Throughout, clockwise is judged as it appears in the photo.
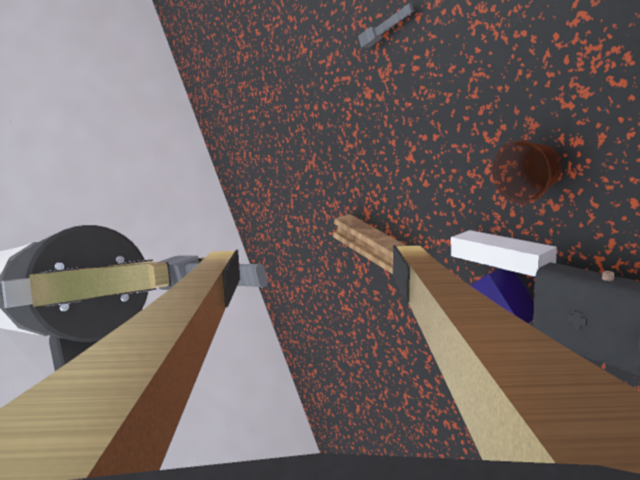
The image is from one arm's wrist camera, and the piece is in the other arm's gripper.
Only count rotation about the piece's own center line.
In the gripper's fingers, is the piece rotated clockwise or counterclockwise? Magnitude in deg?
11.9° counterclockwise
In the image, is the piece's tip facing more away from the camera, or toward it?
Toward
